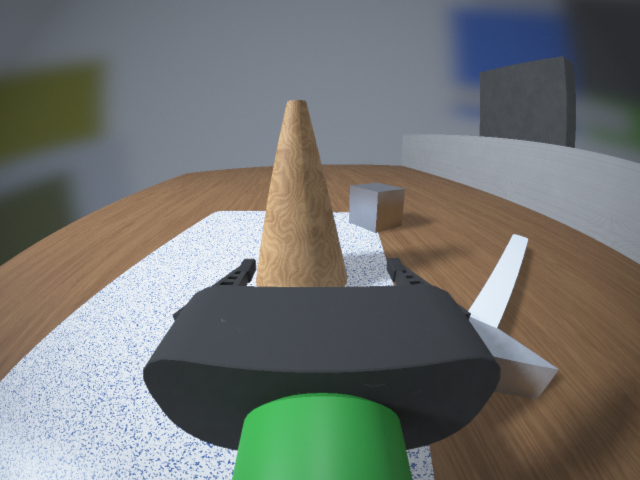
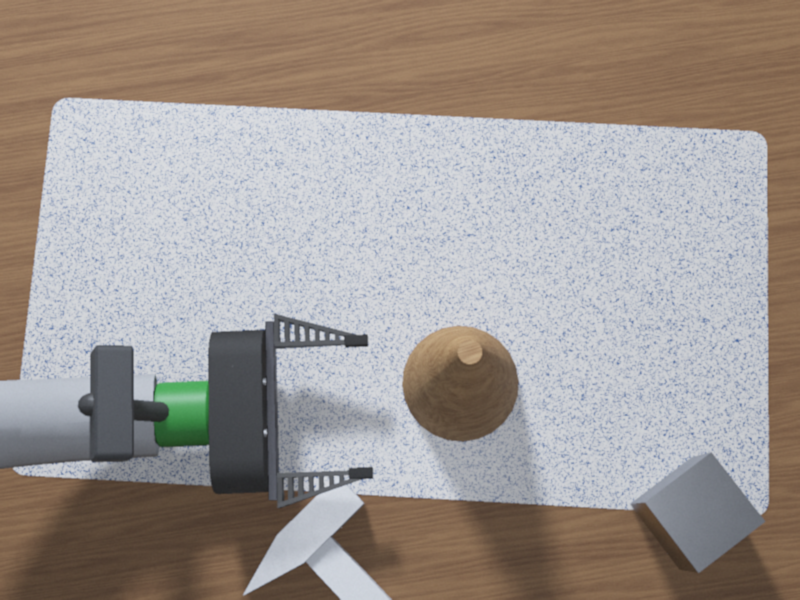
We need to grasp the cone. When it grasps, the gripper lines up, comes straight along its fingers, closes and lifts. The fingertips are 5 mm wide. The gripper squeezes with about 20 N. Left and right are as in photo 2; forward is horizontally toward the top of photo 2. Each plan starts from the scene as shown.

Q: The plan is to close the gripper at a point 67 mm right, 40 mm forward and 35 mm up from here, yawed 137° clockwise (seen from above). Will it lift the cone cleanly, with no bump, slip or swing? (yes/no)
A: no

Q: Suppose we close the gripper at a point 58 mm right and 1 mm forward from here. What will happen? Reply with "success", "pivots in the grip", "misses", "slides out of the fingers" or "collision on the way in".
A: collision on the way in

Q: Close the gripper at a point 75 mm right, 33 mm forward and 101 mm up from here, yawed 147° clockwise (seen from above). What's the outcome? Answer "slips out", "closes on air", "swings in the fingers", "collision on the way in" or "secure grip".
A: closes on air

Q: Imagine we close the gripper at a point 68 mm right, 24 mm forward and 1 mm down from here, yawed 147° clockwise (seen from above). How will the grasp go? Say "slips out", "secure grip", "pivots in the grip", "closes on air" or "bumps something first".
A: secure grip

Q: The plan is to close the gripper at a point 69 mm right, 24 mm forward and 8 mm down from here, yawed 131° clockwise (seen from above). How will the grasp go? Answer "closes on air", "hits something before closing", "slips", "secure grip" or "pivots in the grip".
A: secure grip

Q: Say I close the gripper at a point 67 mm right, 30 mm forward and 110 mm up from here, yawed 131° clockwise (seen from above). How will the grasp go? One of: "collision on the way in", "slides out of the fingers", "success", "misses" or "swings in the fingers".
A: misses
